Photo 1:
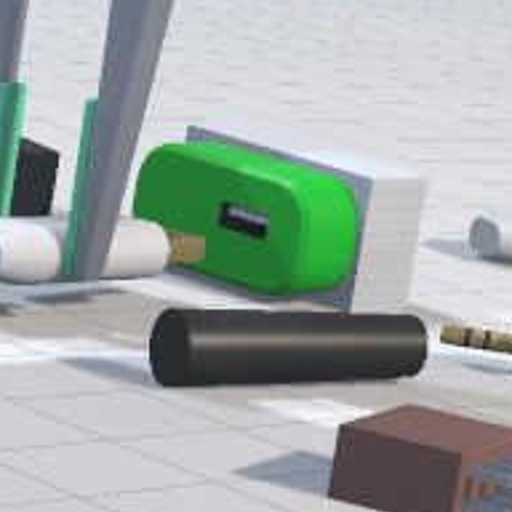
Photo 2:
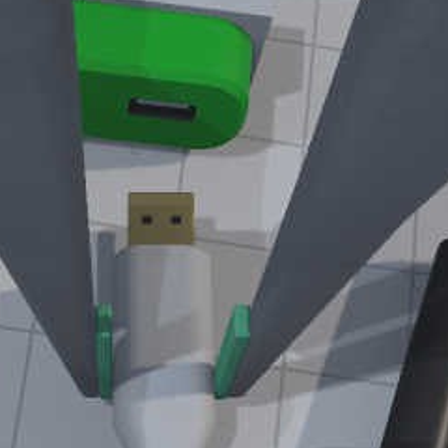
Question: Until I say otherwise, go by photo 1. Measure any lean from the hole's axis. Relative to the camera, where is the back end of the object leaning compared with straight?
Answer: Toward the camera

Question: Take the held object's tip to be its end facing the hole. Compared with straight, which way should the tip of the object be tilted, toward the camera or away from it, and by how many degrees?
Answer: Toward the camera, 5°

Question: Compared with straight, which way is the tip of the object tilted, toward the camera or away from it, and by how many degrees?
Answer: Away from the camera, 5°

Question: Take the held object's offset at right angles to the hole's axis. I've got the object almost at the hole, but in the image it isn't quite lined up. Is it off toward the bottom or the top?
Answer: bottom
